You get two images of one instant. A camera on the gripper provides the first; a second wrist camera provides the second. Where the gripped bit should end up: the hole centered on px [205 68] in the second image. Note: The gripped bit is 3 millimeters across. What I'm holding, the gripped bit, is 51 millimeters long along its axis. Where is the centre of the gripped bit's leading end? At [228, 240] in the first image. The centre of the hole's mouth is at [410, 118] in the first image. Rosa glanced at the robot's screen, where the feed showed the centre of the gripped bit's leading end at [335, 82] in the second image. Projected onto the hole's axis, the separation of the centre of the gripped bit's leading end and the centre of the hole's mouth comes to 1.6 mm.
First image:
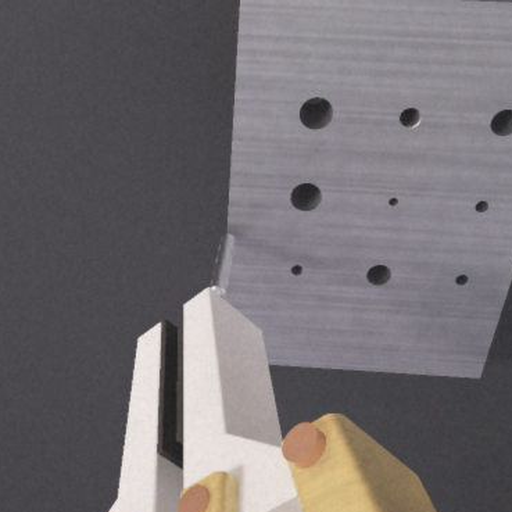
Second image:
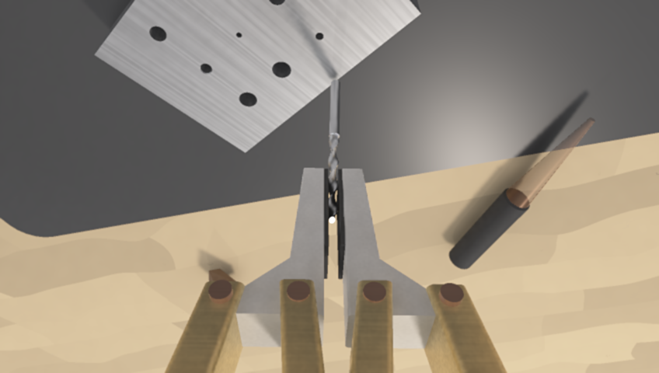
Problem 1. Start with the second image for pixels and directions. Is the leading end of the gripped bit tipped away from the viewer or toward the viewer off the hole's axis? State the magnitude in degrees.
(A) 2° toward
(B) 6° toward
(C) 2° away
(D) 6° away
B

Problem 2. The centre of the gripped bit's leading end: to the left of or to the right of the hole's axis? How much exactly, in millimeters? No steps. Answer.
right, 41.1 mm
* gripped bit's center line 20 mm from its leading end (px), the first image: [218, 286]
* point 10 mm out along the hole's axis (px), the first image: [418, 140]
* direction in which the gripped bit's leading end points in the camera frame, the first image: [0.13, -0.52, 0.84]
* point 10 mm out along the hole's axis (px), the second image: [200, 88]
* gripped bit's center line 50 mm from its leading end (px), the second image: [332, 216]
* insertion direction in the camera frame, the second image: [0.00, -0.75, 0.66]
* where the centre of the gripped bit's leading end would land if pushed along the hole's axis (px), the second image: [335, 79]
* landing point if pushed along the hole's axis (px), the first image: [228, 236]

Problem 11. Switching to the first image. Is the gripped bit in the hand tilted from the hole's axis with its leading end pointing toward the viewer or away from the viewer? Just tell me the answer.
away

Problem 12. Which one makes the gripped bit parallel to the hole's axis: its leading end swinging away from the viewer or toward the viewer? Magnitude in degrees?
toward, 6°
